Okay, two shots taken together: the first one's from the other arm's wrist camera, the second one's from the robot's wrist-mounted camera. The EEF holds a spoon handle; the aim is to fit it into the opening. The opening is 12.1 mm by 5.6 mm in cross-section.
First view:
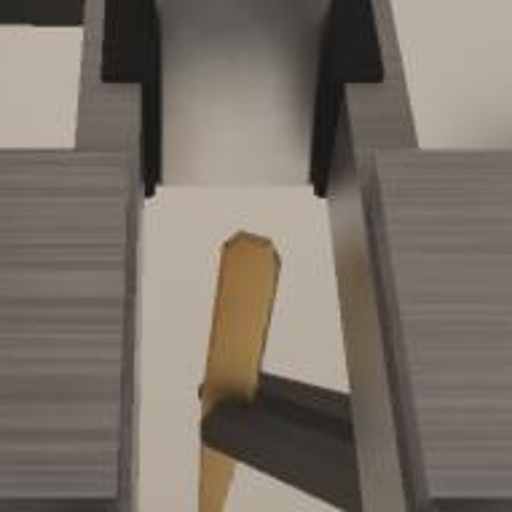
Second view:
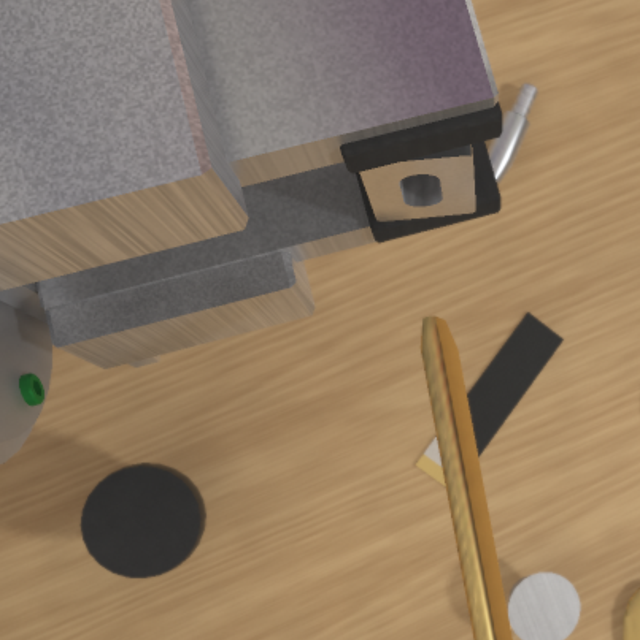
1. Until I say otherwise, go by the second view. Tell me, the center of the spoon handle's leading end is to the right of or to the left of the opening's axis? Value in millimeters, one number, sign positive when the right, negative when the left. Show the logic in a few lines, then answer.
Leading end at (434, 319), opening at (421, 191)
Gap along the axis ≈ 19.7 mm
Pushed straight in, it lands at (420, 180)
Its miss has a component of 0.5 px to the left
Scale that way ≈ 7.23 px/mm
Offset = 0.5 / 7.23 = 0.1 mm
Answer: -0.1
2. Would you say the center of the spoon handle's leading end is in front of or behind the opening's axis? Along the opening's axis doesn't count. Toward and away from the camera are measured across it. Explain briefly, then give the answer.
The second view: leading end at (434, 319), opening at (421, 191)
The first view: leading end at (254, 239), opening at (232, 146)
Let g be the gap along the axis, d the offset away from the second view's camera, and s the offset to the right in the second view
s ≈ -0.1 mm
In the second view it looks 16.9 mm out along the axis: 0.93 g + 0.37 d = 16.9
In the first view it looks 3.9 mm across the axis (right is positive): -0.99 d - 0.11 s = 3.9
Solving: g = 19.7 mm, d = -3.9 mm
Answer: in front
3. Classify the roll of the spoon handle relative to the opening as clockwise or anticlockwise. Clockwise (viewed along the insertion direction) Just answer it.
anticlockwise
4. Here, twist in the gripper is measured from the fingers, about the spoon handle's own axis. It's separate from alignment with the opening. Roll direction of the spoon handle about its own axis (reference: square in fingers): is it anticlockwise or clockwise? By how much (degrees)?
anticlockwise, 16 degrees
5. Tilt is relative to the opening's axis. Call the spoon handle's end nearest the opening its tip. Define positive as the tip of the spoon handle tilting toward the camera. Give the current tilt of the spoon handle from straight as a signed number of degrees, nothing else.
3
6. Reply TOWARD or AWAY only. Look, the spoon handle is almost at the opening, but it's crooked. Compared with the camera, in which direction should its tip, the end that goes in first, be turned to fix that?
AWAY
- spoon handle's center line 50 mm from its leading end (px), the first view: (226, 407)
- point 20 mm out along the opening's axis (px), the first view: (228, 240)
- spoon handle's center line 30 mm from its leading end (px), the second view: (475, 541)
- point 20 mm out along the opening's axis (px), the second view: (435, 328)
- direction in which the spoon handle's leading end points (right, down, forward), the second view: [-0.19, -0.98, 0.09]
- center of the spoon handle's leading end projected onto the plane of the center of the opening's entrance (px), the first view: (259, 146)
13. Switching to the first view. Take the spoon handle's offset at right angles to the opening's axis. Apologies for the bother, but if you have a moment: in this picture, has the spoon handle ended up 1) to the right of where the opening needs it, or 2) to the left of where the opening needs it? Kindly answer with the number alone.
1
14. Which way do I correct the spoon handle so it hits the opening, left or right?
left
